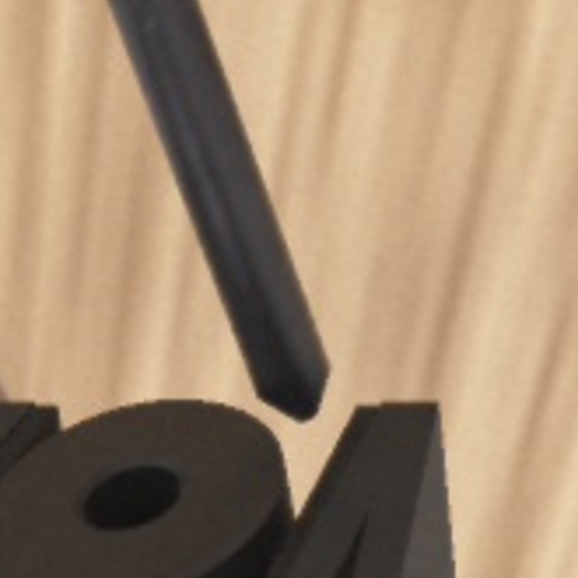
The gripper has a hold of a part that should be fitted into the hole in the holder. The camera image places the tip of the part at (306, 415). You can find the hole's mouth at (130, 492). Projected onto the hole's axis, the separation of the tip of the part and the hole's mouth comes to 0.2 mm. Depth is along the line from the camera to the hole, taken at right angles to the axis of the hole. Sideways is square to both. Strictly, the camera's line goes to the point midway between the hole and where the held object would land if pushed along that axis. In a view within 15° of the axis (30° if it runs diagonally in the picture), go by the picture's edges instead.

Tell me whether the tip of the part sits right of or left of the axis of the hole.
right
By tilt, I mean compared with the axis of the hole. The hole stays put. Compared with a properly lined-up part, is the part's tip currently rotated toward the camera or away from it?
The tip is rotated 8.0° toward the camera.
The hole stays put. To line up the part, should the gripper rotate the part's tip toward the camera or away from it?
Rotate the tip 8.0° away from the camera.
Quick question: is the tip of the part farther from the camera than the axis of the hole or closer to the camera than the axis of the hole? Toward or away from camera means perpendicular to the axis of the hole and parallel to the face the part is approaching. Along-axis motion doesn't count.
farther
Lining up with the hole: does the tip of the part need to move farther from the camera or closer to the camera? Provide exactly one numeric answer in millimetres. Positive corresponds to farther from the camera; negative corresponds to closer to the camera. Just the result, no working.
-1.9
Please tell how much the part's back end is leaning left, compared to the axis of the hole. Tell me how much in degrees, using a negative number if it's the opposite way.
+7.8
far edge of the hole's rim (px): (126, 463)
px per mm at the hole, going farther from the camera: 12.1
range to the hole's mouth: 13.0 cm
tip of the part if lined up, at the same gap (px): (130, 489)
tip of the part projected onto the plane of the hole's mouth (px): (307, 418)
